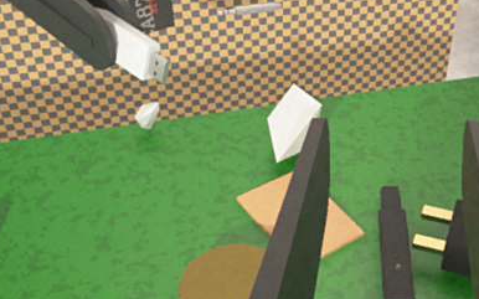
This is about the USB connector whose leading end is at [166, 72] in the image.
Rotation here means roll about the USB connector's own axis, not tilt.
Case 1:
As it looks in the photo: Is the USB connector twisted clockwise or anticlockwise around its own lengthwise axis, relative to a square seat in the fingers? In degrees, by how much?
Clockwise, 16°

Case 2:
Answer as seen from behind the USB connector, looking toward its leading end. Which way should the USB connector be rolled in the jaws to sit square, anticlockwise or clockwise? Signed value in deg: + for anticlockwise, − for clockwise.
-16
